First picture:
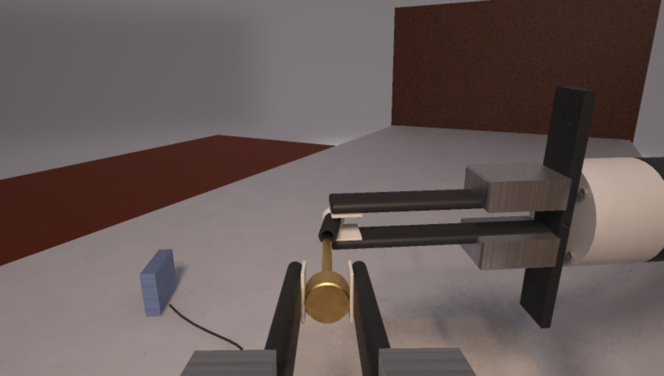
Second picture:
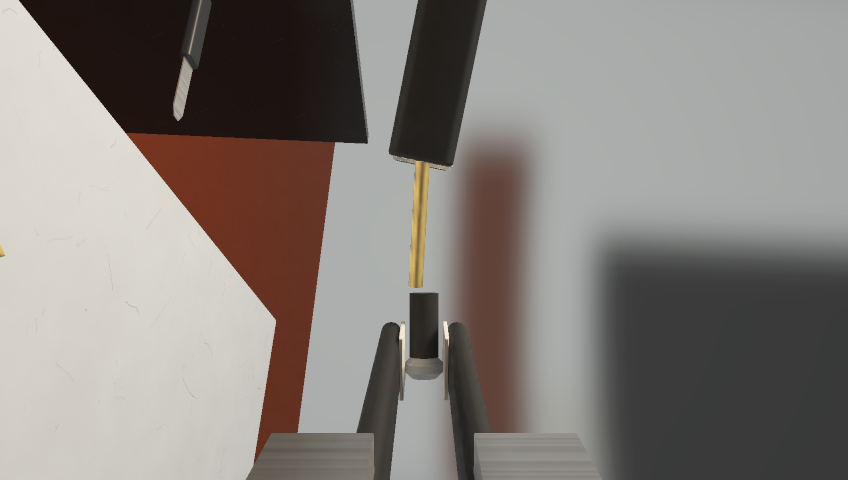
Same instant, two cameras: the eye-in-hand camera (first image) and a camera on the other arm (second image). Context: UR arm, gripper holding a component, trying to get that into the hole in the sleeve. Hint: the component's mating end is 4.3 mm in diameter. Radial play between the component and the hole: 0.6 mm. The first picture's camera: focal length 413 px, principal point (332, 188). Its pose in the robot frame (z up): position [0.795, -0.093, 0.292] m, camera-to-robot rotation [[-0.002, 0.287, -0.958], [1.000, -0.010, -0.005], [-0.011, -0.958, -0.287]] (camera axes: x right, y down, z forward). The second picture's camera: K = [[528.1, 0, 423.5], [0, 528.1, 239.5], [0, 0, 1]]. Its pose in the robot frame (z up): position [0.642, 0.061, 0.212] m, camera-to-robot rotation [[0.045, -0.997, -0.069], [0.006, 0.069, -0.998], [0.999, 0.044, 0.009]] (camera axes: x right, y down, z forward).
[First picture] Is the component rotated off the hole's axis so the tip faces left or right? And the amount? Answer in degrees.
7° left
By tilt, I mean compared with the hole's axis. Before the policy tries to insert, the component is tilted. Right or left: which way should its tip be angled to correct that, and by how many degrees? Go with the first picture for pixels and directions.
Right, 7 degrees
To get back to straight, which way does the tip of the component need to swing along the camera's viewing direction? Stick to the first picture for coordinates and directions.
Toward the camera
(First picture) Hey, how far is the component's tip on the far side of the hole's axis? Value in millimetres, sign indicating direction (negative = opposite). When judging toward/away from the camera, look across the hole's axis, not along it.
2
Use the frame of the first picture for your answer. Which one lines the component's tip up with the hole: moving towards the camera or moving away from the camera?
Towards
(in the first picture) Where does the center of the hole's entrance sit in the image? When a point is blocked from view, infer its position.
(327, 236)
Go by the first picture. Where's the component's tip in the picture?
(326, 243)
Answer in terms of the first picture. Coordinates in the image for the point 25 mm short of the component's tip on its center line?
(327, 267)
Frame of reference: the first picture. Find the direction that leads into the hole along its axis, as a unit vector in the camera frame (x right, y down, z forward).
[0.13, -0.33, 0.94]
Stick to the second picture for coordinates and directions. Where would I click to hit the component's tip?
(415, 286)
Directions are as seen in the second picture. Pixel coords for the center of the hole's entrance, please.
(424, 293)
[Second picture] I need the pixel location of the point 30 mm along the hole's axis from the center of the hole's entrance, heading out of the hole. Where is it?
(423, 193)
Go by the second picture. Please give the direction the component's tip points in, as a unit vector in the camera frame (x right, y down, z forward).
[-0.06, 0.99, 0.09]
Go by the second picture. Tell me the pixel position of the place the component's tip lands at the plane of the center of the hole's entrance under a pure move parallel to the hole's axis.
(415, 293)
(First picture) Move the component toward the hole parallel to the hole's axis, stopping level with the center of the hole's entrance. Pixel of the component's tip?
(327, 241)
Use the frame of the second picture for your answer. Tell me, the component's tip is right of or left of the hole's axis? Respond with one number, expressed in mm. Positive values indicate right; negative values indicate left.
-3
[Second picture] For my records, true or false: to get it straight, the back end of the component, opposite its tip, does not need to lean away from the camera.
False
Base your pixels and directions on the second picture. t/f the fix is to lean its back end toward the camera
false
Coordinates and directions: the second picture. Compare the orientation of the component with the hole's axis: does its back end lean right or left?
Right
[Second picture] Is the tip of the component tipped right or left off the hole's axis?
Left
